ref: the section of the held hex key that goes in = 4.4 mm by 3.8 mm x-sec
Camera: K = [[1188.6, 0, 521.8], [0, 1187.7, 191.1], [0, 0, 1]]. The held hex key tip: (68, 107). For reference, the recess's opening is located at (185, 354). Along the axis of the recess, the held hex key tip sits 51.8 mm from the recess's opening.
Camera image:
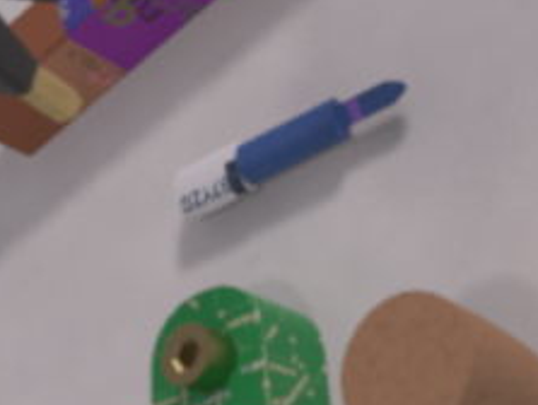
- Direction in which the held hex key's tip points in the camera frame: [0.35, 0.39, 0.85]
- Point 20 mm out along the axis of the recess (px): (89, 323)
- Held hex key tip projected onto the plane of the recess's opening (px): (333, 239)
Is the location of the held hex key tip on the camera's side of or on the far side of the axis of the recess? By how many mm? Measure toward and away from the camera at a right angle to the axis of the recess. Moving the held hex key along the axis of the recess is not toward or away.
Camera's side, 20 mm
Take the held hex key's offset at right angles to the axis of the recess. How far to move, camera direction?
20 mm away from the camera.
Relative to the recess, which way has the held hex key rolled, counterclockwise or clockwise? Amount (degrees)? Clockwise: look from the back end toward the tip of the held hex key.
Hard to tell from this view: probably between 7° clockwise and 23° counterclockwise. A closer look or another angle would help.
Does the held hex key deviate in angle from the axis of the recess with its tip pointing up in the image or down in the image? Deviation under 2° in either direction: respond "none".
Down
